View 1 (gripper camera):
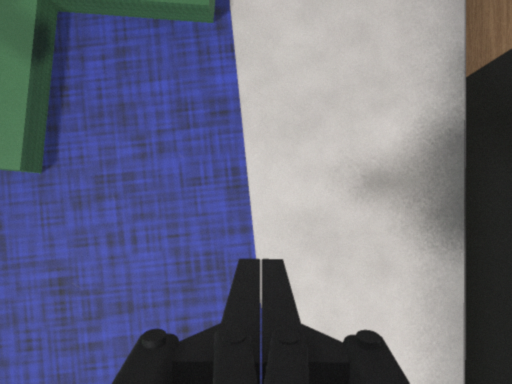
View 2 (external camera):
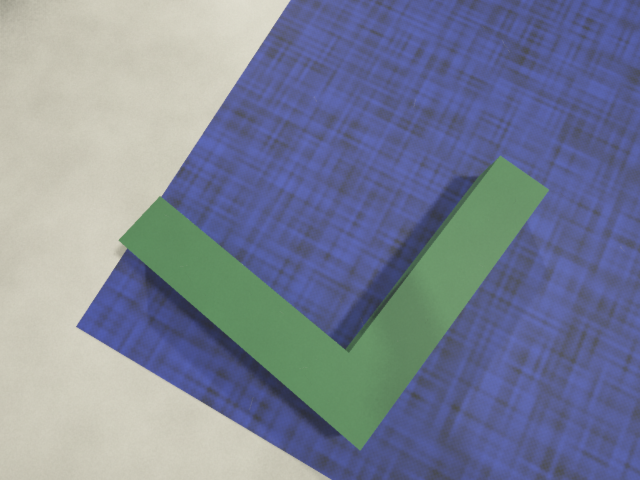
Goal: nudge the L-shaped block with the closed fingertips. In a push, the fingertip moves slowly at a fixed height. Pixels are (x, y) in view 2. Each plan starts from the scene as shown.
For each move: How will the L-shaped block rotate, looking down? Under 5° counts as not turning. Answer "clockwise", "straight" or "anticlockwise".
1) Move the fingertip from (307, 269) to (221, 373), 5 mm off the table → anticlockwise
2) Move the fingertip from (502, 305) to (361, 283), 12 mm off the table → anticlockwise
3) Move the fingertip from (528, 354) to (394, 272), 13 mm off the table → anticlockwise
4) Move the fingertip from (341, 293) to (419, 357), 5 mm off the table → straight
